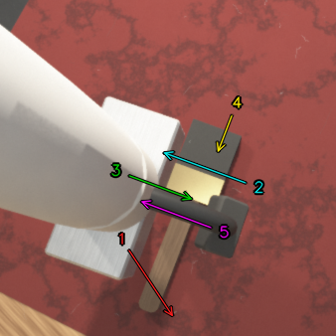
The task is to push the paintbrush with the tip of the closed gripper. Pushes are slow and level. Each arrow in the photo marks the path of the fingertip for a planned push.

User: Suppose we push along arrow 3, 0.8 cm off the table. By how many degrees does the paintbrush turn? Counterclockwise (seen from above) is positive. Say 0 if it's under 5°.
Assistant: 0

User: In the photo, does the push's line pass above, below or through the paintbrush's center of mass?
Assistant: Through it

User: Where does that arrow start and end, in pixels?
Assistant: From (129, 175) to (190, 198)
